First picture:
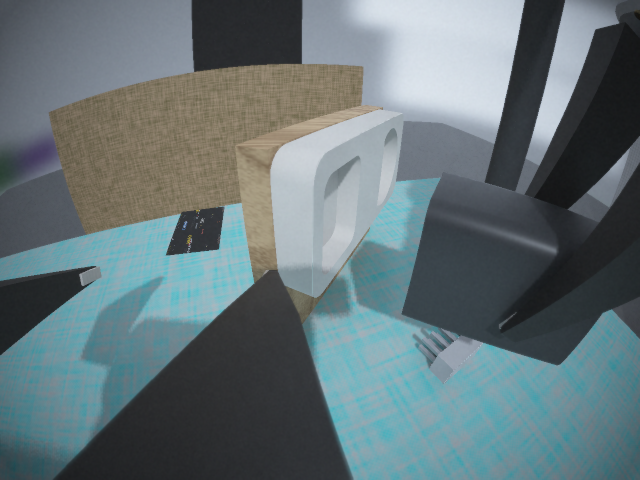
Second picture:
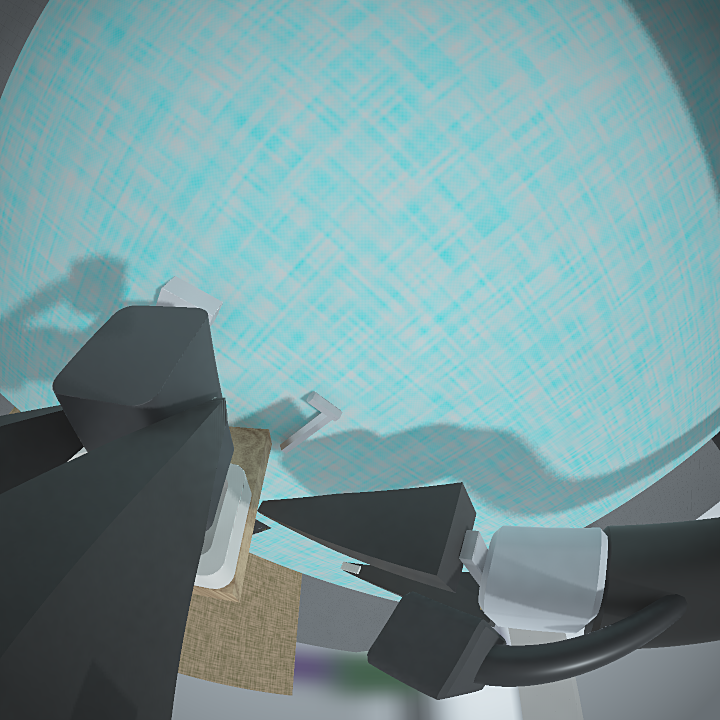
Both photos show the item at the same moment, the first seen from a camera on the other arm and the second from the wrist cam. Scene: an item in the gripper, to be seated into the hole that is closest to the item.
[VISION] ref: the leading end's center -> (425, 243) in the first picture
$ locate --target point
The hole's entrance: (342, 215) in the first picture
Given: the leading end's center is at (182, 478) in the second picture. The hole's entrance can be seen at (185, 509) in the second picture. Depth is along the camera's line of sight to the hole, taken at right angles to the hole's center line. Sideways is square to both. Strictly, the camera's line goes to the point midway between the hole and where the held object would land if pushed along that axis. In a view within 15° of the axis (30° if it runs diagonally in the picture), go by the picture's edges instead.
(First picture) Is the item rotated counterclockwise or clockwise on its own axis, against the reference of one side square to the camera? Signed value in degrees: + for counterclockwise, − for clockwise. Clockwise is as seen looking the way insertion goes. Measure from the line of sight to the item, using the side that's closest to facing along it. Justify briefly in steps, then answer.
Across its leading end, its midline runs from (413, 290) to (438, 182)
Square to the camera, that would run from (405, 304) to (441, 181)
So it's rolled about 32° counterclockwise
Answer: 32
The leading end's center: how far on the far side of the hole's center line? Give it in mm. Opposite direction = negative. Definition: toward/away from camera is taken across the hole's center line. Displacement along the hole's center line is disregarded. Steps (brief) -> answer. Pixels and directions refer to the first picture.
The first picture: leading end at (425, 243), hole at (342, 215)
The second picture: leading end at (182, 478), hole at (185, 509)
Let g be the gap along the axis, d the offset away from the first picture's camera, and s the offset downward in the first picture
s ≈ 2.0 mm
In the first picture it looks 34.2 mm out along the axis: 0.95 g + 0.32 d = 34.2
In the second picture it looks 12.6 mm out along the axis: 0.61 g + 0.77 d + 0.19 s = 12.6
Solving: g = 41.8 mm, d = -17.3 mm
Answer: -17.3
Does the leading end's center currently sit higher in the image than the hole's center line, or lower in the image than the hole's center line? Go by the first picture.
lower
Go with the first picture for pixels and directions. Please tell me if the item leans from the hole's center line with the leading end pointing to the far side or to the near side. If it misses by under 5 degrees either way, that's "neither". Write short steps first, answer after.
If it were straight, the item would be seen about 89° from end-on
It's seen about 86° from end-on
Its rear end leans 89 - 86 = 3° to the near side, so its leading end points to the far side
Answer: neither
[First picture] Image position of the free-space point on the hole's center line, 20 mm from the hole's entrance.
(381, 225)
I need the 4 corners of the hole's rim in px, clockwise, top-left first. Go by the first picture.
(324, 178), (361, 152), (353, 238), (321, 281)
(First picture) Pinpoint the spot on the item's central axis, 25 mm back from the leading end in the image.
(485, 262)
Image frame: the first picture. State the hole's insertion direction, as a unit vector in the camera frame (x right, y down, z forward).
[-0.89, -0.28, 0.37]
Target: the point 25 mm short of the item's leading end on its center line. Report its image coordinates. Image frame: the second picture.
(166, 441)
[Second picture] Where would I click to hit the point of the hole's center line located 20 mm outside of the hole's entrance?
(173, 488)
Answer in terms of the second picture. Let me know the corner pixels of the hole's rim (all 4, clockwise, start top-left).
(168, 468), (230, 476), (208, 557), (138, 542)
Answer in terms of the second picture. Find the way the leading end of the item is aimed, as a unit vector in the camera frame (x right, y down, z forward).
[-0.09, 0.80, 0.59]
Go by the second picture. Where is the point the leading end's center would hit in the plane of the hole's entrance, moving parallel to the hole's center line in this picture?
(207, 524)
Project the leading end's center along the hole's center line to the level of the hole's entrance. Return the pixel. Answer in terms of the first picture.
(328, 215)
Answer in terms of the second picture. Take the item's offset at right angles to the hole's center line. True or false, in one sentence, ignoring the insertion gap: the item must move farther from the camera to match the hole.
True, it must move farther from the camera.
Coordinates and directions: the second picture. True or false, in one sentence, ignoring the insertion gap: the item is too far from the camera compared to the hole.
False, it is not too far from the camera.
